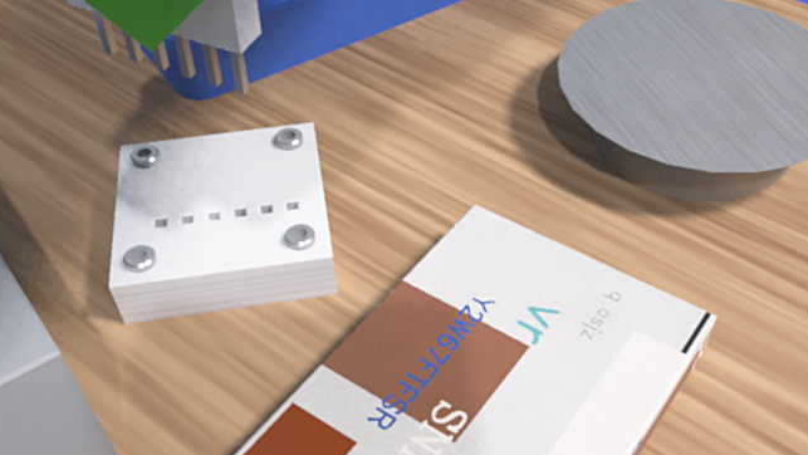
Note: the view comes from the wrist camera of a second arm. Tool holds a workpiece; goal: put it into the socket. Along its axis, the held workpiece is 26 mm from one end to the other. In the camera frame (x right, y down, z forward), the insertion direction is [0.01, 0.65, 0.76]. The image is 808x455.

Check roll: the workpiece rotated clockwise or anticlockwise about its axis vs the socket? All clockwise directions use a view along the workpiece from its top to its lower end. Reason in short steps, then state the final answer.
Across its lower end, its midline runs from [107, 50] to [246, 92]
Matched to the socket, that would run from [91, 77] to [257, 64]
So it's rolled about 33° clockwise
Final answer: Clockwise
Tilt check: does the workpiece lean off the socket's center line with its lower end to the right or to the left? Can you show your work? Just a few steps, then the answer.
Lower end at [175, 70]
10 mm back along its center line: [163, 17]
If it were straight, that would be at [160, 16]
The difference has a component of 2.5 px to the right
At about 6.53 px/mm, that's 2.5 / 6.53 = 0.4 mm
Its top leans asin(0.4 / 10) = 2° that way, so its lower end points to the left
Final answer: Left
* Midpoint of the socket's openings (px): [226, 213]
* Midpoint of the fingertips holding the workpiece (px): [150, 1]
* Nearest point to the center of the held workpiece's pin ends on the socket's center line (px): [188, 69]
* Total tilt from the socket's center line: 3°
